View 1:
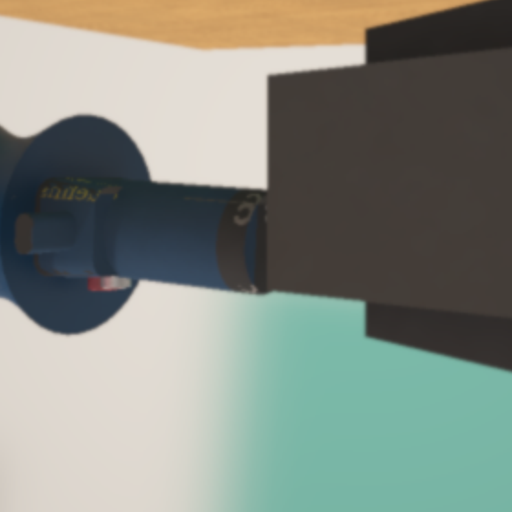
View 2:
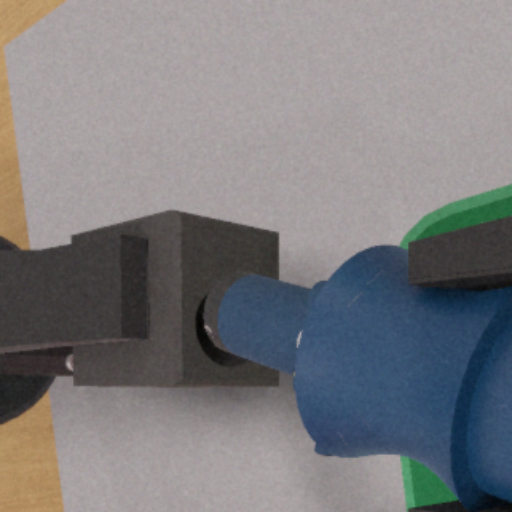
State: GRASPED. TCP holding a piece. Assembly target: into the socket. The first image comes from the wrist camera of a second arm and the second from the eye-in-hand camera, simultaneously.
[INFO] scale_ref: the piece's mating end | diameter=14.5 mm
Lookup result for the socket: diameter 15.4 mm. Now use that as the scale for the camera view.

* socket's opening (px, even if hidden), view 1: (325, 190)
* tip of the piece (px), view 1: (271, 242)
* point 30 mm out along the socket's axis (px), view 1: (175, 189)
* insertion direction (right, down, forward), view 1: [0.77, 0.00, -0.64]
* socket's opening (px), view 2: (229, 327)
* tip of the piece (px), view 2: (235, 311)
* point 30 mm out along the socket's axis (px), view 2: (340, 317)
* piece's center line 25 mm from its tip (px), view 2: (338, 343)
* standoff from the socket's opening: 11.3 mm
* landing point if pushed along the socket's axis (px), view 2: (197, 315)
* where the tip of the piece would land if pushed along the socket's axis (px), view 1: (333, 246)
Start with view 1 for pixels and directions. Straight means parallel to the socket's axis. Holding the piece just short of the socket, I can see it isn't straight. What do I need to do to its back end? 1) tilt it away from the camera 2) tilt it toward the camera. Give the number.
1
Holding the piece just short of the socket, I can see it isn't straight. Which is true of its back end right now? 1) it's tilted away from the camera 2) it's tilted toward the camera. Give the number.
2
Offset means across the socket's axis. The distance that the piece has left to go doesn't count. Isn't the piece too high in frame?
No
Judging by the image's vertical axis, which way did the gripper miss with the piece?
Down
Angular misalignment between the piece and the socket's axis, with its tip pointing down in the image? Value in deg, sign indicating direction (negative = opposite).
+2
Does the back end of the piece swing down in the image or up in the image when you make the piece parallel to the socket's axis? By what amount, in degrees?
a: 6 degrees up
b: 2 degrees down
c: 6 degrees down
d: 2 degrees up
b
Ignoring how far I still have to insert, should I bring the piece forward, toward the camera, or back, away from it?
I should bring it forward.
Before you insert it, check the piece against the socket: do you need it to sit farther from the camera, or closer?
Closer
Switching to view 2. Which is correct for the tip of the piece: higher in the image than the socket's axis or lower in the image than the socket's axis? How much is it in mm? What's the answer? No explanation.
2.7 mm higher
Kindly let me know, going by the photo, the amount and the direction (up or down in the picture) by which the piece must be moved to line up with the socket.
Down, 2.7 mm
